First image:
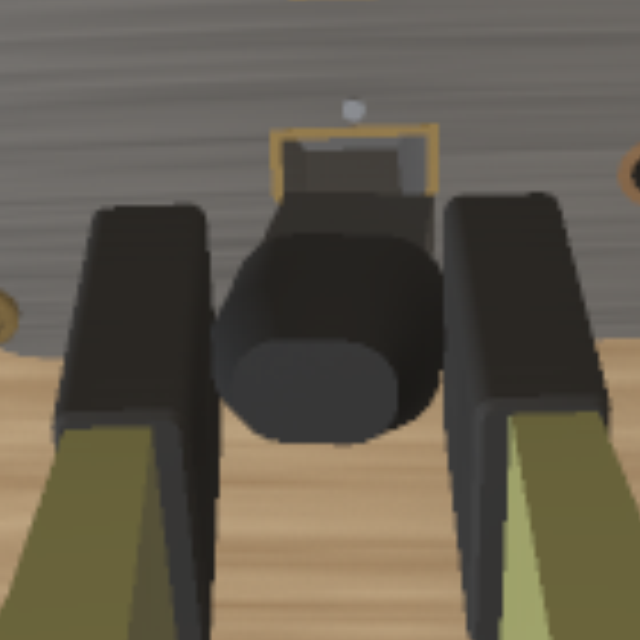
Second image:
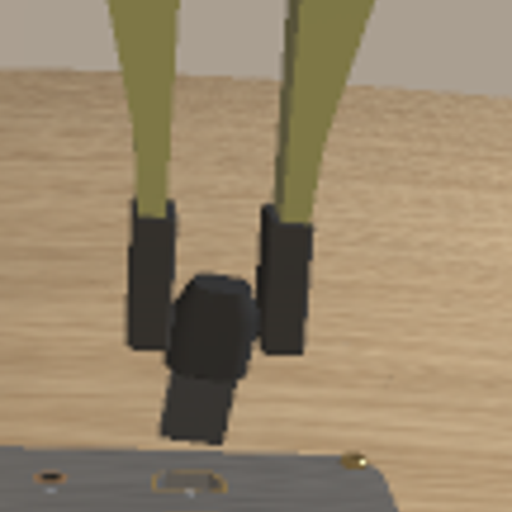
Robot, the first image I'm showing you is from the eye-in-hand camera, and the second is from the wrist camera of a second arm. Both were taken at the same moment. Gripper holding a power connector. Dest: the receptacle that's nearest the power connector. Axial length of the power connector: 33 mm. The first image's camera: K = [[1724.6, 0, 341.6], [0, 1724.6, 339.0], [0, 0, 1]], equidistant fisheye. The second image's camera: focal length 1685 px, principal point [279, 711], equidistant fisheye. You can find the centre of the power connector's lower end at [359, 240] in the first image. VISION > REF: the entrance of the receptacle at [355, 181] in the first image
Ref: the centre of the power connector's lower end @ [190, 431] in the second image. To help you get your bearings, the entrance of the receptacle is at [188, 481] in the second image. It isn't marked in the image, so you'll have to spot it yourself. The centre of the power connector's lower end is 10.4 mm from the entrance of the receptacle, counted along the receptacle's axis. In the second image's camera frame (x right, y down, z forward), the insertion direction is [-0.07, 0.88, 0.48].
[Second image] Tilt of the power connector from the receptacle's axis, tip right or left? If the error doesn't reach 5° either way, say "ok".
left

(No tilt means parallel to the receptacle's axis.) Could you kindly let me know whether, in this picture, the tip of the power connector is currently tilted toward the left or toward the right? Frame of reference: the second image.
The tip is tilted toward the left.

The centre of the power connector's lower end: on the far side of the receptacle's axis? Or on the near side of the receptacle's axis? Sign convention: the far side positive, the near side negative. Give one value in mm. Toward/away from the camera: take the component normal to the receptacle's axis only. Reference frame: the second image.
0.0

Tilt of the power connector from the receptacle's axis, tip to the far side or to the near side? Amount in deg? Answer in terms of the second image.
far side, 12°

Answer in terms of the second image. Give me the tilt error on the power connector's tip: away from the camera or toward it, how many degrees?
Away from the camera, 12°
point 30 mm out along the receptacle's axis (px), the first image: [368, 373]
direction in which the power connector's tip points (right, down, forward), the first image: [0.10, -0.36, 0.93]
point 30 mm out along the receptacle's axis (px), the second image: [196, 335]
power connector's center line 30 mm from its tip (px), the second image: [219, 297]
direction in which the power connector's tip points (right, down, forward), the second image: [-0.21, 0.74, 0.63]
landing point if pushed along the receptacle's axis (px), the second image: [188, 481]
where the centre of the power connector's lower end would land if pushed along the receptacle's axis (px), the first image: [355, 181]

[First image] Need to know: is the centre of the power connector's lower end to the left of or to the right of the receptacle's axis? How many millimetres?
right, 0.1 mm
